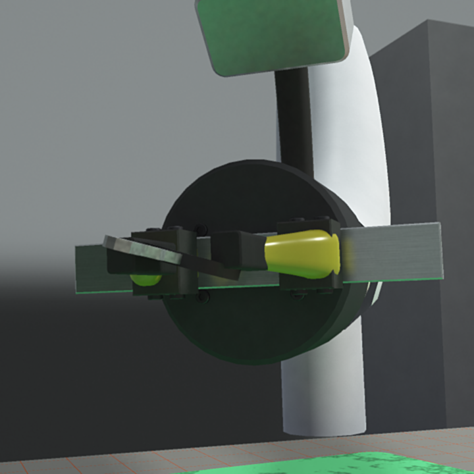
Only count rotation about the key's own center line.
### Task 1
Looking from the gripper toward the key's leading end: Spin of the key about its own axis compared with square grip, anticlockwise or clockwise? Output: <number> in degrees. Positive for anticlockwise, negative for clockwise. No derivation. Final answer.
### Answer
17
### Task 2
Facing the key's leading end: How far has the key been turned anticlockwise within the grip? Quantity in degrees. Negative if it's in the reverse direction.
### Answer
-17
